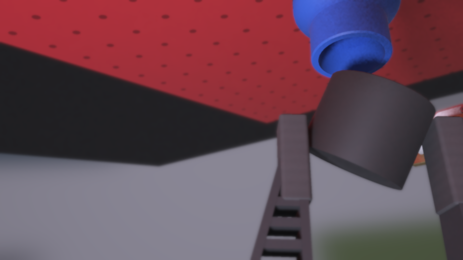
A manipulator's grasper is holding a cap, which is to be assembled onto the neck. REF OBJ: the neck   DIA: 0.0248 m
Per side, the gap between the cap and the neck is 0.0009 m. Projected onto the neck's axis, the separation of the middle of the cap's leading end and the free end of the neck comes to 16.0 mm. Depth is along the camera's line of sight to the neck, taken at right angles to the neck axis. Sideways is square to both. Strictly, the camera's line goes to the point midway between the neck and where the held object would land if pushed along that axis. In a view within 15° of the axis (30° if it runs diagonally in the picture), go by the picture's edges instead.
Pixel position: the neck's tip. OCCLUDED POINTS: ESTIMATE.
(351, 58)
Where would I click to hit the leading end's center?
(381, 94)
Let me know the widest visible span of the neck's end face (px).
79
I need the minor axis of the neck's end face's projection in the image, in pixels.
45
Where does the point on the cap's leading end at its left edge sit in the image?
(332, 78)
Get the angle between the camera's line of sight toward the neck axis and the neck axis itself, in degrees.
53
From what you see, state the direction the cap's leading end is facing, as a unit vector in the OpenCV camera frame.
[0.42, -0.90, 0.06]
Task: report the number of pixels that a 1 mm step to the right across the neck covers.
3.3
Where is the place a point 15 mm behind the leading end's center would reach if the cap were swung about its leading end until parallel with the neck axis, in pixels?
(388, 141)
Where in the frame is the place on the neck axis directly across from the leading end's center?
(355, 101)
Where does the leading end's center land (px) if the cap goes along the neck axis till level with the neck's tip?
(374, 49)
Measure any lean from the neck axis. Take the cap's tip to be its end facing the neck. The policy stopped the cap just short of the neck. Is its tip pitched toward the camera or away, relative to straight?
Its tip is pitched toward the camera.
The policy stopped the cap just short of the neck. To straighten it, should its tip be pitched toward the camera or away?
Its tip should be pitched away from the camera.
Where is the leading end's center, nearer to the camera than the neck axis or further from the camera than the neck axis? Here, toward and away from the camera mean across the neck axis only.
Nearer
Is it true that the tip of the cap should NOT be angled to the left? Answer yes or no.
no
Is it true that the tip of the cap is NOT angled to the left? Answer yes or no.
yes
